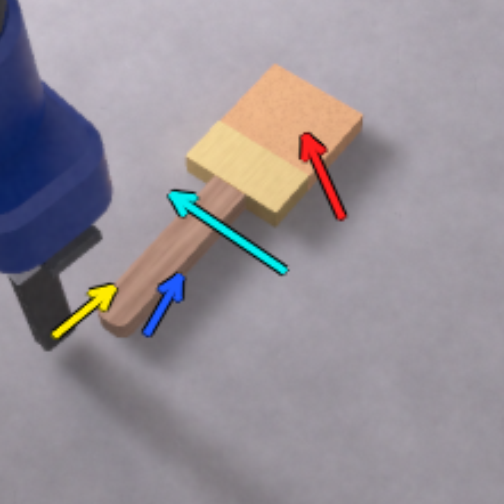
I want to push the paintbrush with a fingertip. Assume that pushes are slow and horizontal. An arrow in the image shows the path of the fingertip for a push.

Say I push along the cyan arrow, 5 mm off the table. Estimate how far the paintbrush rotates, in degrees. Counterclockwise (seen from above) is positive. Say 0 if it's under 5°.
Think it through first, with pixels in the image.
The push goes from (283, 270) to (173, 195).
In the image, it goes mostly left.
The center of mass is at (239, 181).
The push's line passes below the center of mass.
Pushing left, below the center of mass, turns it clockwise.
Answer: -27
